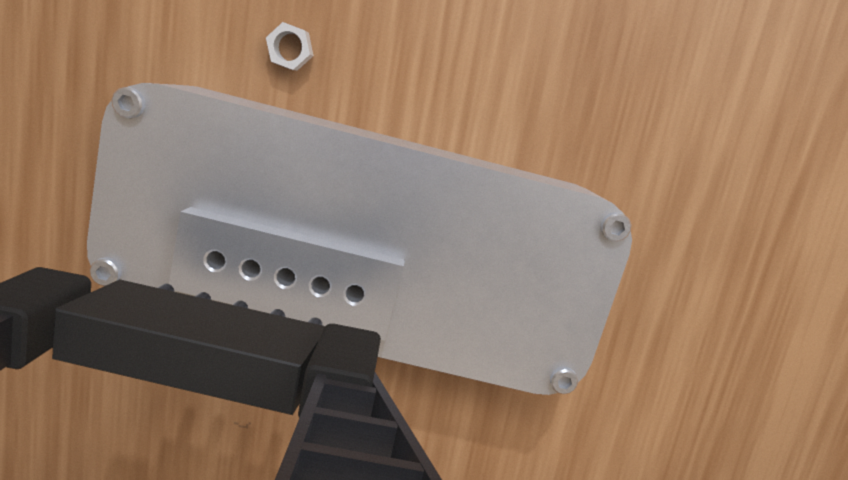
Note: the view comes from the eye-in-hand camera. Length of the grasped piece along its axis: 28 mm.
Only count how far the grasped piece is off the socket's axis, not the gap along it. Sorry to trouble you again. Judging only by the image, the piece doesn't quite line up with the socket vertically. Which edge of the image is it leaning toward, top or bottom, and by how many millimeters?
Bottom, 3.2 mm
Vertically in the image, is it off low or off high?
Low
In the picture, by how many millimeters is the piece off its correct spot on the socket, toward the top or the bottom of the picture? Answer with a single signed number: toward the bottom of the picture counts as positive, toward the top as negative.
+3.2 mm
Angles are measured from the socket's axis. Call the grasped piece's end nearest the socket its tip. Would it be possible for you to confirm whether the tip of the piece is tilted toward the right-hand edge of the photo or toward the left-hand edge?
It is tilted toward the right-hand edge.
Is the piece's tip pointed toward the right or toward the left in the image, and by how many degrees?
Toward the right, 4.6°
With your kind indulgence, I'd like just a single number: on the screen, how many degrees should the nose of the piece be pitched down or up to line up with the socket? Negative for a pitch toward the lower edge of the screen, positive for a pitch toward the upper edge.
+1.7°
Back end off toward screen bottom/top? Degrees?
Toward screen top, 1.7°
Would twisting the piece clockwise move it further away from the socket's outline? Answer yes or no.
No
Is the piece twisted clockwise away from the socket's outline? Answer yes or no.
No
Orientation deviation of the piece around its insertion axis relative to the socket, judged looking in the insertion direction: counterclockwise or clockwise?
counterclockwise
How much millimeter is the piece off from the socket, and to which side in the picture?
6.9 mm to the left
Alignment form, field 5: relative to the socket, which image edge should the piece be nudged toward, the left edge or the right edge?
Right edge
